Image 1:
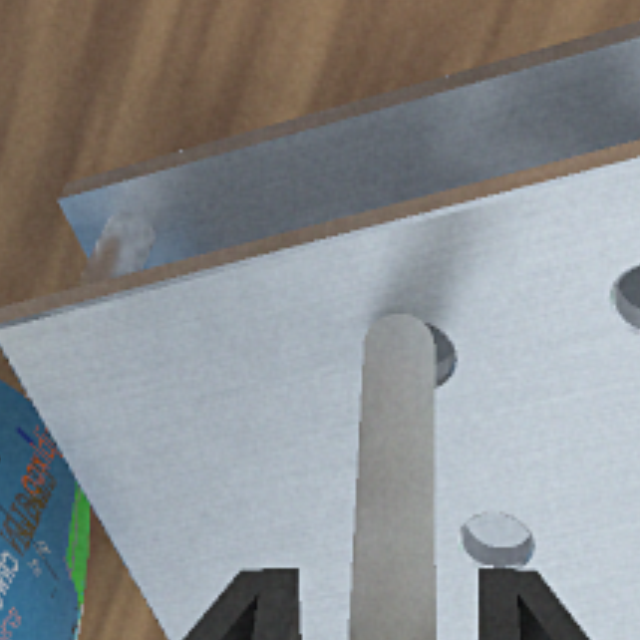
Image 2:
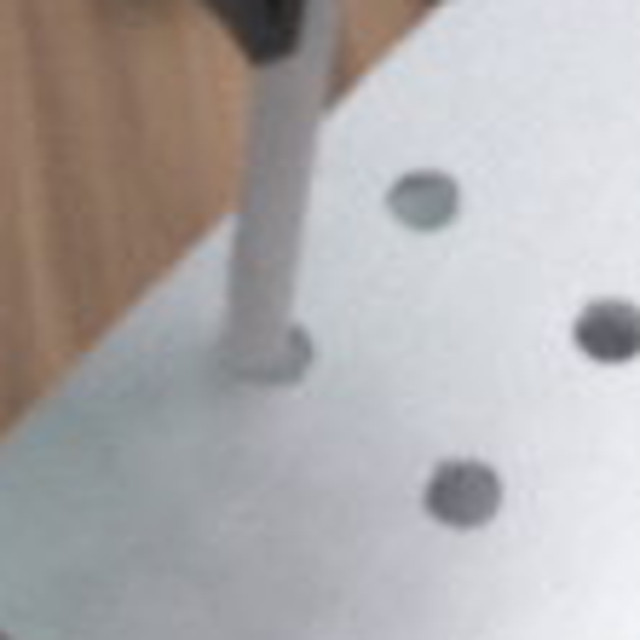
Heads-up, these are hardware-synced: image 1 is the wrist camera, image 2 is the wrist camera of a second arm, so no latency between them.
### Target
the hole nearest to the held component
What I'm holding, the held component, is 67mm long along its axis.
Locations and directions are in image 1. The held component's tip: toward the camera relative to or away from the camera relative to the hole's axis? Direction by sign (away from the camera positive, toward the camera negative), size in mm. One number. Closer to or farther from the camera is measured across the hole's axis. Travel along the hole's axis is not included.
-1.1

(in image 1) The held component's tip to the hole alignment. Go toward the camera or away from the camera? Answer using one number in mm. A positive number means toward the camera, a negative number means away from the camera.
-1.1

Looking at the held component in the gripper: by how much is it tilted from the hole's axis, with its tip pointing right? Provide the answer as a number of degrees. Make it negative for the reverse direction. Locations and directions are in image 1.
-7

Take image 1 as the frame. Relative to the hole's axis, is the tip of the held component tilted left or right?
Left

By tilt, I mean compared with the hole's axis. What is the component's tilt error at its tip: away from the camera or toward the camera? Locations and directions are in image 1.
The tip is off by 7° away from the camera.
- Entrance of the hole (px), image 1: (415, 356)
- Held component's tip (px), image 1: (399, 345)
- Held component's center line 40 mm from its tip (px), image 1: (392, 610)
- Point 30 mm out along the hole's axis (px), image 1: (358, 573)
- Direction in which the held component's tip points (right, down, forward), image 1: [0.00, -0.59, 0.81]
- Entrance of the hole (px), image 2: (273, 352)
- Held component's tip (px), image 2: (252, 342)
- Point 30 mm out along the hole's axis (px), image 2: (279, 171)
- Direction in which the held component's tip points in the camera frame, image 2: [-0.05, 0.62, 0.78]
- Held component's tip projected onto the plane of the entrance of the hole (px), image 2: (252, 346)
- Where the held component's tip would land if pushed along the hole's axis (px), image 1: (400, 341)

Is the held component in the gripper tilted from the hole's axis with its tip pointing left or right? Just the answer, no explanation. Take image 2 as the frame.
Left
